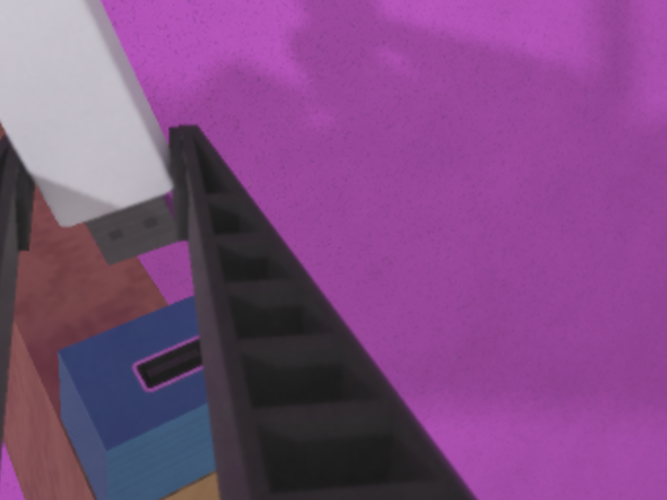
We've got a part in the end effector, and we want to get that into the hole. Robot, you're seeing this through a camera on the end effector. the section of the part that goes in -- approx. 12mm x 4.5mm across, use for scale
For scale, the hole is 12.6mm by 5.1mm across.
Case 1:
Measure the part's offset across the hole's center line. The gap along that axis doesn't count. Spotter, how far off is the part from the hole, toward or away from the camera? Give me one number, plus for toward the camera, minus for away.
+6.8 mm
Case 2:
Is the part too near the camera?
Yes
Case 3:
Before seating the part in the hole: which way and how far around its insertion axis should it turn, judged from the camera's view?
counterclockwise 23°
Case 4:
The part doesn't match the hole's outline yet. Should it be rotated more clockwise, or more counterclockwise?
It should be rotated more counterclockwise.
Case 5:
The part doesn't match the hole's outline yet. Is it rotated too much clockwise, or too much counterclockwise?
It's rotated too much clockwise.
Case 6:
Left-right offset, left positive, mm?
4.7 mm
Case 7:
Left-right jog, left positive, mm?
-4.7 mm
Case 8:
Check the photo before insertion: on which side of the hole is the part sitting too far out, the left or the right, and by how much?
The left, 4.7 mm
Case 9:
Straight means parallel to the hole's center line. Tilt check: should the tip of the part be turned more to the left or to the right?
left
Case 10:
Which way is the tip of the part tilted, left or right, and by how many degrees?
Right, 19 degrees
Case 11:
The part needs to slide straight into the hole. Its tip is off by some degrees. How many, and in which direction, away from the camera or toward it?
10 degrees, away from the camera.
